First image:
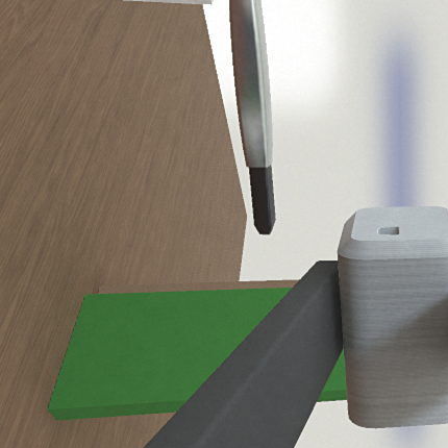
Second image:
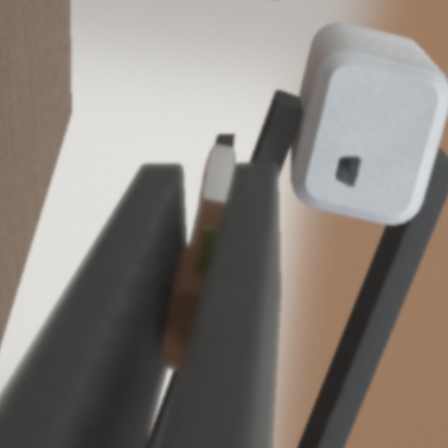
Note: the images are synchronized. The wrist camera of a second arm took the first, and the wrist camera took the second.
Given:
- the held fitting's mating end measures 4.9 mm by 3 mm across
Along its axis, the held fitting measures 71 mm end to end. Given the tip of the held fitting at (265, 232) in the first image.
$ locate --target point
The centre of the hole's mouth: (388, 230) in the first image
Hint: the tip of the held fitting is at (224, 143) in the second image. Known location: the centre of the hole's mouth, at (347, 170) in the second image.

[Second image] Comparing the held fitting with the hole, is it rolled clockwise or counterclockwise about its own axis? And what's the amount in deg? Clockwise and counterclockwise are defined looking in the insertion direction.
1° counterclockwise
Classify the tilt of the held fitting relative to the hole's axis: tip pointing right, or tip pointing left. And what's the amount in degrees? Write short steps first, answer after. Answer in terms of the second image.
Tip at (224, 143)
50 mm back along its center line: (204, 252)
If it were straight, that would be at (196, 250)
The difference has a component of 7.9 px right
At about 8.72 px/mm, that's 7.9 / 8.72 = 0.9 mm
Its rear end leans asin(0.9 / 50) = 1° that way, so its tip points left
Answer: 1° left
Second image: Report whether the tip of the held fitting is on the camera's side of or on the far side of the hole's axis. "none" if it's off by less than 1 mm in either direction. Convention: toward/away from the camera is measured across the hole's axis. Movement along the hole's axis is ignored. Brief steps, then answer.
The second image: tip at (224, 143), hole at (347, 170)
The first image: tip at (265, 232), hole at (388, 230)
Let g be the gap along the axis, d the offset away from the second image's camera, and s the offset to the right in the second image
s ≈ -20.4 mm
In the second image it looks -8.7 mm out along the axis: 0.28 g + 0.93 d + 0.22 s = -8.7
In the first image it looks 0.2 mm out along the axis: 0.96 g - 0.27 d + 0.06 s = 0.2
Solving: g = 0.2 mm, d = -4.6 mm
Answer: Camera's side
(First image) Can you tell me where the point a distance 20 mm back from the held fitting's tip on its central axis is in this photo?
(255, 113)
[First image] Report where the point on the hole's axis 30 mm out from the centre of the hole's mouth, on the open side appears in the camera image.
(381, 49)
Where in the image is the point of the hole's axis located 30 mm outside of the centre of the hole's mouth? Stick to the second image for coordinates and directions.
(360, 230)
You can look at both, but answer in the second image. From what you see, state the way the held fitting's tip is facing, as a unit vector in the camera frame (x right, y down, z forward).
[-0.04, -0.28, 0.96]
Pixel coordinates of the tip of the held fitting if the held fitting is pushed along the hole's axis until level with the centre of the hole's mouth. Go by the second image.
(224, 143)
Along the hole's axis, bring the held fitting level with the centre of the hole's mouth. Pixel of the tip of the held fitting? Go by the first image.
(265, 233)
